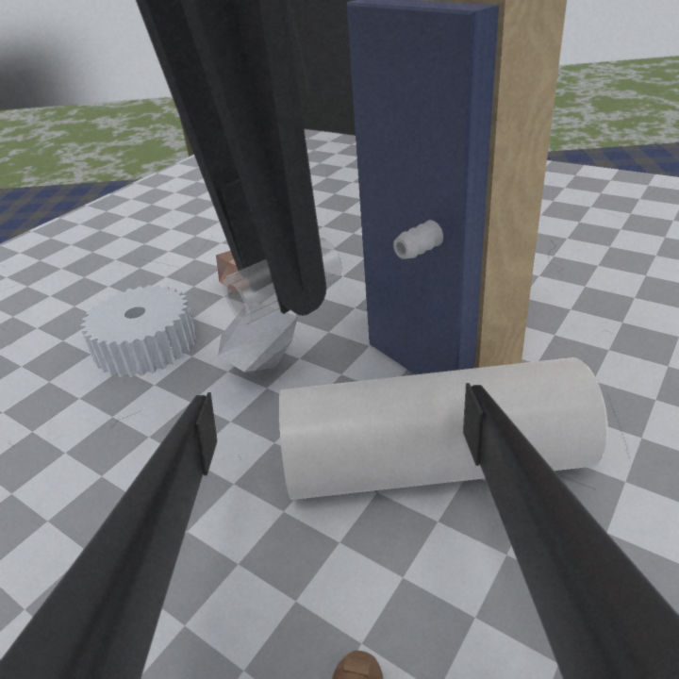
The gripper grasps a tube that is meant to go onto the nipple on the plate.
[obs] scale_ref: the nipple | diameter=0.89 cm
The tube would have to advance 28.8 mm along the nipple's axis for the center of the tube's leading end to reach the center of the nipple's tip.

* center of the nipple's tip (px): (400, 248)
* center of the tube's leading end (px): (327, 259)
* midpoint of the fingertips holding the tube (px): (284, 293)
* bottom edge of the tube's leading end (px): (337, 281)
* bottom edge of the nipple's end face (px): (405, 258)
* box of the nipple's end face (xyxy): [393, 238, 408, 258]
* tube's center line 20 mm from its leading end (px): (268, 286)
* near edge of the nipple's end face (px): (407, 245)
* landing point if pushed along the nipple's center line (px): (401, 225)

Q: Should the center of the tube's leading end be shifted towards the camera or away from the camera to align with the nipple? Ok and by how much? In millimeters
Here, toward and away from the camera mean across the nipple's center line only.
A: 5 mm away

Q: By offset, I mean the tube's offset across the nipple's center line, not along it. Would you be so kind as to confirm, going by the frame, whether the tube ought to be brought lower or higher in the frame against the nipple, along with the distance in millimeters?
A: Lower, 6 mm
